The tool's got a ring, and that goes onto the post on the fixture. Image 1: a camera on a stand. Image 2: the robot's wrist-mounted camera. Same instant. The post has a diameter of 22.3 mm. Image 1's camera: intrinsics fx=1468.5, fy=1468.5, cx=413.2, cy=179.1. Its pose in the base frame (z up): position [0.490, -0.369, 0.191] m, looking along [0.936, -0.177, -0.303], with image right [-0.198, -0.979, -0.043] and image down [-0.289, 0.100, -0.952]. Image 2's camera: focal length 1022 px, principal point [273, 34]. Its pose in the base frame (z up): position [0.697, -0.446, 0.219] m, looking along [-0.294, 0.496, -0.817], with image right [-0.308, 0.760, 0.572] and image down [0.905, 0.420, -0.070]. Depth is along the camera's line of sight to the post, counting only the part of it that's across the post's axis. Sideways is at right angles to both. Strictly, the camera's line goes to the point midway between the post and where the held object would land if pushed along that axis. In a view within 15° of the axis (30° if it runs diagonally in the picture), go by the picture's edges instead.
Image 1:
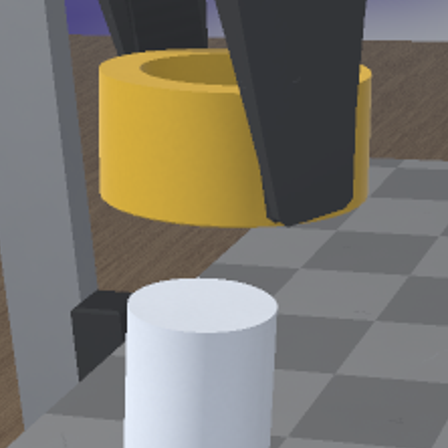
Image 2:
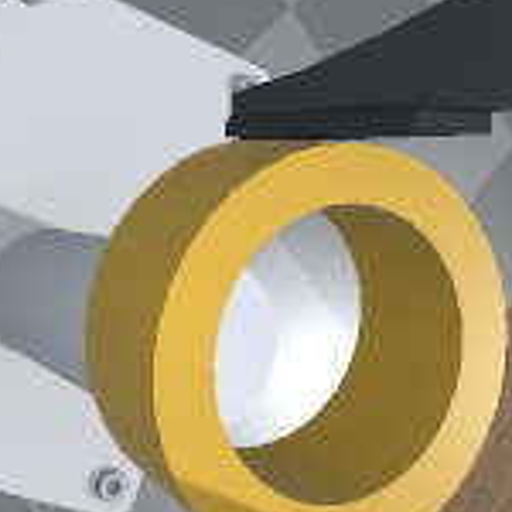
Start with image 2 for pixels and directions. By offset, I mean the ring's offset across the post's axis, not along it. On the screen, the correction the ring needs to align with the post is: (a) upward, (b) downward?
(b) downward
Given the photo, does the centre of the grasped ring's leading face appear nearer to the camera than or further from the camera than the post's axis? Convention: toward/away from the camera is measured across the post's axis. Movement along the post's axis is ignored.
Nearer
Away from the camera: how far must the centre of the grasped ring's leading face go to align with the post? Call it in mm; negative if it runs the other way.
3.5
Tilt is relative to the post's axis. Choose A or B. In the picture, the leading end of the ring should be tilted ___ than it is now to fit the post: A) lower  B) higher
A
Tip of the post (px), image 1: [202, 304]
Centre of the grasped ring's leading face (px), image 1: [235, 192]
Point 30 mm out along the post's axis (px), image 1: [210, 109]
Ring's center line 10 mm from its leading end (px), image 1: [236, 124]
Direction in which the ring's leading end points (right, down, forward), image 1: [-0.04, 0.97, 0.24]
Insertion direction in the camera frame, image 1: [-0.08, 0.96, 0.28]
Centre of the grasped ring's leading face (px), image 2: [255, 316]
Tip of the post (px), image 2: [197, 344]
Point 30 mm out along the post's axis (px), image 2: [323, 388]
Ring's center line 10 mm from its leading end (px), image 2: [302, 334]
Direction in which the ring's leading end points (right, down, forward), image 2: [-0.48, 0.06, 0.87]
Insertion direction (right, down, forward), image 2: [-0.48, 0.12, 0.87]
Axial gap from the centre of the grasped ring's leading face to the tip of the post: 19.0 mm
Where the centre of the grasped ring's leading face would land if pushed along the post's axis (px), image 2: [184, 298]
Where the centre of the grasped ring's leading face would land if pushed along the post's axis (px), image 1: [229, 315]
